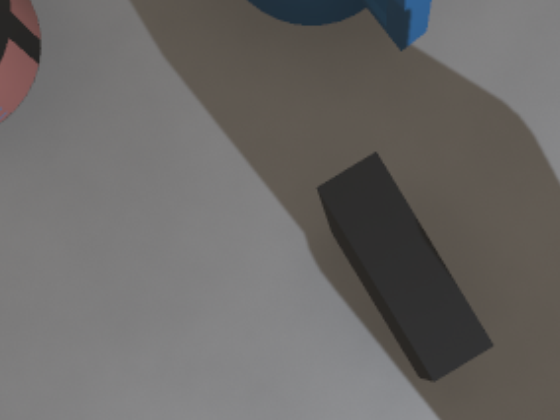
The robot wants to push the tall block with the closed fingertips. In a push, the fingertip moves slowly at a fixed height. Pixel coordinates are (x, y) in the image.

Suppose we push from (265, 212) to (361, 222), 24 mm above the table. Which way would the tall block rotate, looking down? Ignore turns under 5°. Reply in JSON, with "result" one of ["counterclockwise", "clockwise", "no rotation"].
{"result": "clockwise"}

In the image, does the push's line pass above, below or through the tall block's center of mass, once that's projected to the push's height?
Above it

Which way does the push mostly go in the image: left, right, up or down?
right
